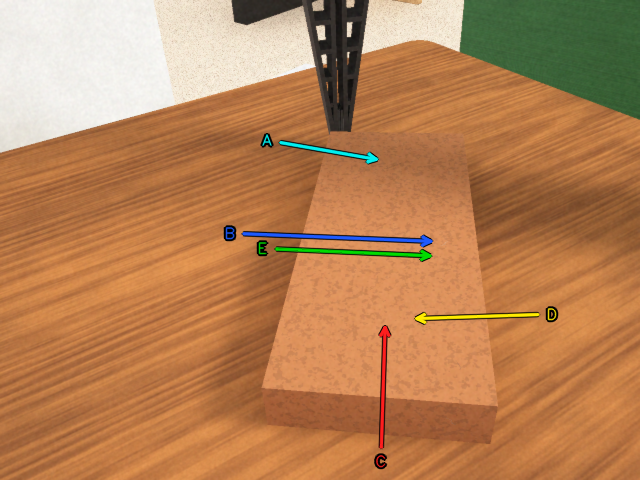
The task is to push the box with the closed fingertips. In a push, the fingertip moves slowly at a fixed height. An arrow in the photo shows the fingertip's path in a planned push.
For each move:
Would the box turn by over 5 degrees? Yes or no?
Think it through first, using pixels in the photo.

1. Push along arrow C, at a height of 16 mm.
Center of mass: (388, 244)
Path: (381, 447) to (385, 327)
The line of the push goes through the center of mass.
That leaves almost no lever to turn it.
Answer: No
